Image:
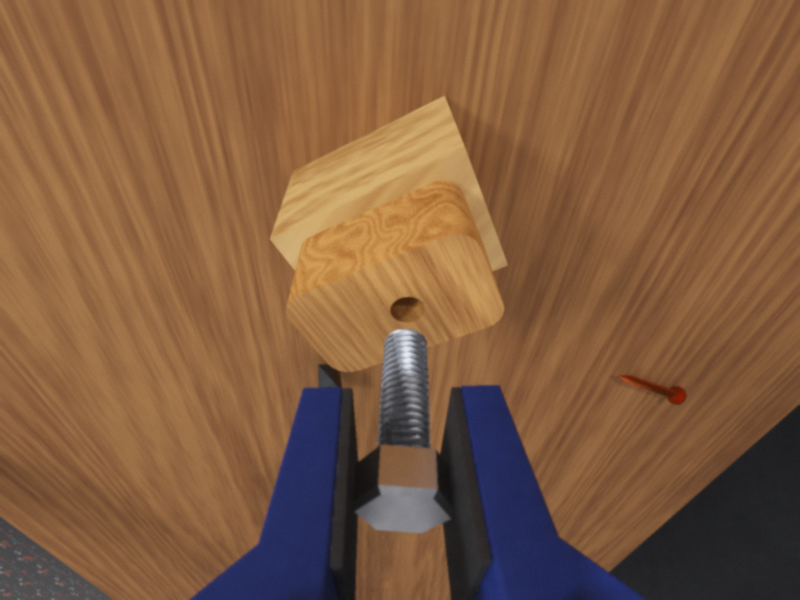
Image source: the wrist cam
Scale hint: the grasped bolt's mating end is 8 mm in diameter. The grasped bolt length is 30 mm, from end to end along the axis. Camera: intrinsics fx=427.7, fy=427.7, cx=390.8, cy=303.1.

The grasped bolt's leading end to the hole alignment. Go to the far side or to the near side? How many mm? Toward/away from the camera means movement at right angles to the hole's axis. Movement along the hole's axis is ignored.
10.5 mm to the far side
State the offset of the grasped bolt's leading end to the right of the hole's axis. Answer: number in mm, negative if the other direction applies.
-0.9
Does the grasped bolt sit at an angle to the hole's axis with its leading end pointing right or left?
Right
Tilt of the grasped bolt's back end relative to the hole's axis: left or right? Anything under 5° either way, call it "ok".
ok
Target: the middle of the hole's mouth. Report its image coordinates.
(407, 309)
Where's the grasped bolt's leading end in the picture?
(405, 342)
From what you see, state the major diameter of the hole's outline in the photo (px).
35
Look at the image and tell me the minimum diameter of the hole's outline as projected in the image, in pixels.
26
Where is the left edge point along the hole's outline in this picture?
(390, 311)
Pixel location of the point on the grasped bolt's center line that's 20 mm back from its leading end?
(404, 442)
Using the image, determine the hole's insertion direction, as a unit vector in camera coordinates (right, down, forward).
[-0.02, -0.66, 0.75]
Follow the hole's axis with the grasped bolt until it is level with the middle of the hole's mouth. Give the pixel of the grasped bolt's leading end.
(401, 275)
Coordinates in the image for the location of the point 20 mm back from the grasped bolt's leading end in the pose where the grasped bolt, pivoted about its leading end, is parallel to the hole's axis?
(412, 442)
